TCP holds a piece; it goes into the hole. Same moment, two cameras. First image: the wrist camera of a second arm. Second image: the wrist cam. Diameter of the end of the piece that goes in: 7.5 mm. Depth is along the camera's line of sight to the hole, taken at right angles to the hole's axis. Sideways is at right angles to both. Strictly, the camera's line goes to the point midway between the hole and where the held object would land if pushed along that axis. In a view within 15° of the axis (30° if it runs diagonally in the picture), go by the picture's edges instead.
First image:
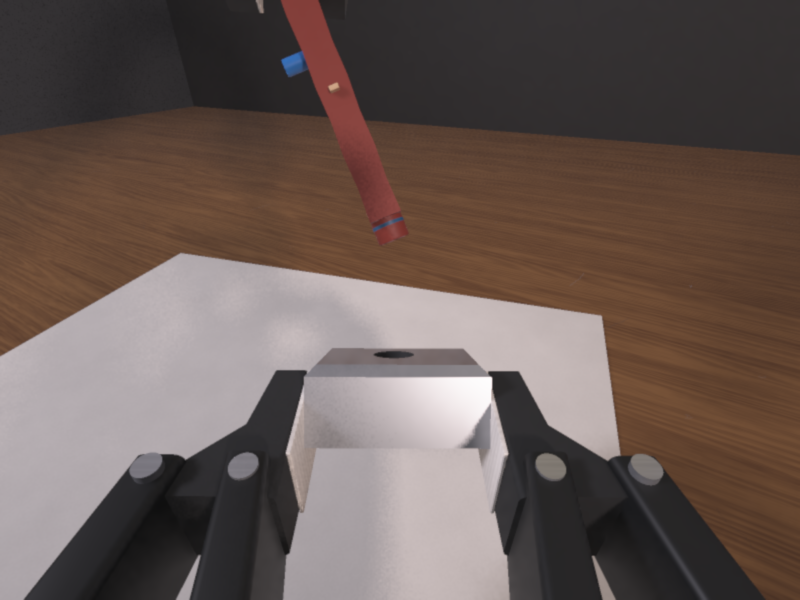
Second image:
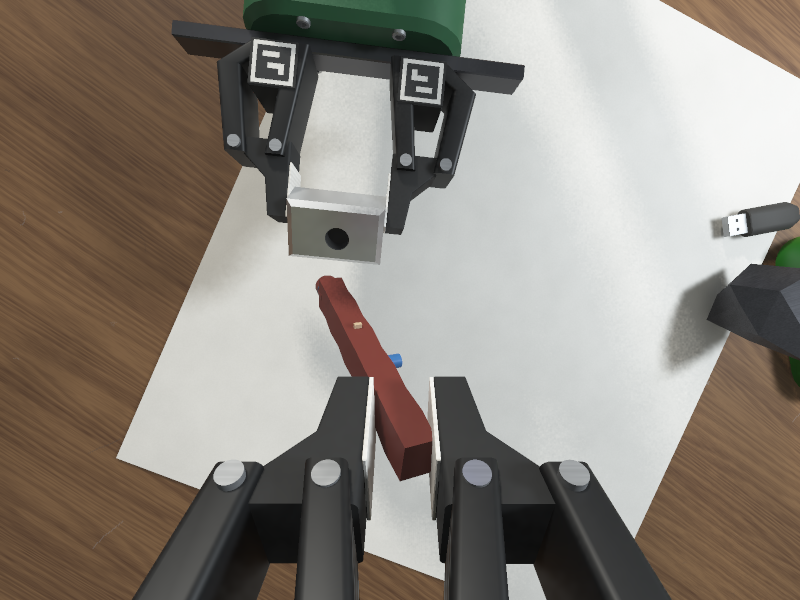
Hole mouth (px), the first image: (393,354)
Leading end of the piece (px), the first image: (394,240)
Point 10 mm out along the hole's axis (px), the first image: (393,309)
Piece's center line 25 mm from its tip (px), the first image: (353,136)
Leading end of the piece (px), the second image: (326,284)
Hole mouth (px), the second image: (337,239)
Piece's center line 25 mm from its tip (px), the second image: (347,324)
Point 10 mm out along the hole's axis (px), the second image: (333,250)
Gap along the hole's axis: 26 mm
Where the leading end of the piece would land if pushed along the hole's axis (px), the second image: (336,250)
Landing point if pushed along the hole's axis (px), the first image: (394,350)
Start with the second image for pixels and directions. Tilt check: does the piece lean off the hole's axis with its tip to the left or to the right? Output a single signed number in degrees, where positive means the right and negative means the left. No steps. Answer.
-21
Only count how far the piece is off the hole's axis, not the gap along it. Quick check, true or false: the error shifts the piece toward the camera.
False
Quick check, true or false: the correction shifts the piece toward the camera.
True
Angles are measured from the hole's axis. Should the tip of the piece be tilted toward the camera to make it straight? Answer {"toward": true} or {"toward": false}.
{"toward": true}
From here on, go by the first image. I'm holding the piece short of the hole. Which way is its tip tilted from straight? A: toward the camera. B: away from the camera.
B
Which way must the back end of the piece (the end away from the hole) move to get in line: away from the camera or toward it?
Away from the camera
